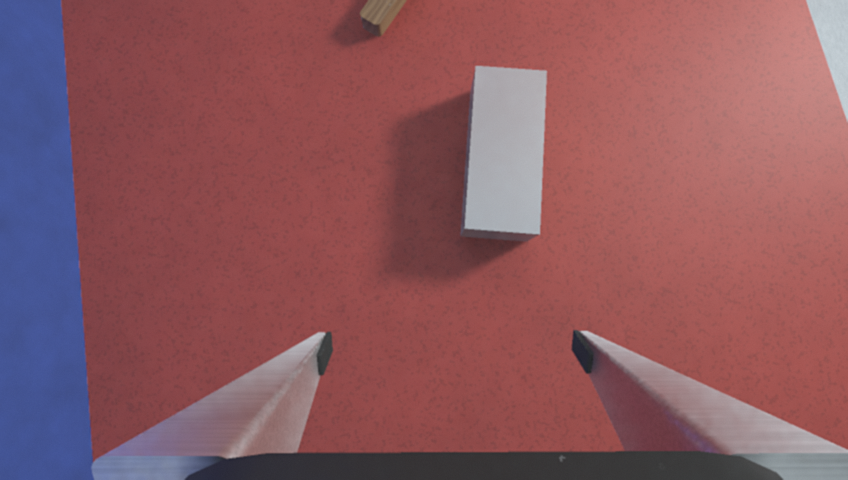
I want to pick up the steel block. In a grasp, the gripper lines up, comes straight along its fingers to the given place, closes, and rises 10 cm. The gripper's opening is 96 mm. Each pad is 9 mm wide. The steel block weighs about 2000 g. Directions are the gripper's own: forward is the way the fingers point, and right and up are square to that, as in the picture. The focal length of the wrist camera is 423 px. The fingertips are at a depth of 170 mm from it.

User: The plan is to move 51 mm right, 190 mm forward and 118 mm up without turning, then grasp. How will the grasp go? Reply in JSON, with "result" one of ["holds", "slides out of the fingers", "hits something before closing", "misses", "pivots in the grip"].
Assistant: {"result": "slides out of the fingers"}

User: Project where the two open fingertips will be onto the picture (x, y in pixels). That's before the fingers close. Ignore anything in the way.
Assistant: (442, 69) and (570, 67)

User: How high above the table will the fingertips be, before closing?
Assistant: 38 mm
